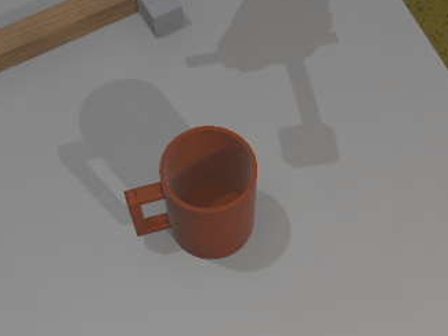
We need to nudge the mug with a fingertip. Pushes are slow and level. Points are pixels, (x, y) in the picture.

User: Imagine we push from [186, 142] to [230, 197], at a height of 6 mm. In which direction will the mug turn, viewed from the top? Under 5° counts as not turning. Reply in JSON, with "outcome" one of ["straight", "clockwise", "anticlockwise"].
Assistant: {"outcome": "clockwise"}

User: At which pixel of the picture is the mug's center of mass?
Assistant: [202, 201]

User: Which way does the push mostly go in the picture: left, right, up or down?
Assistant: down
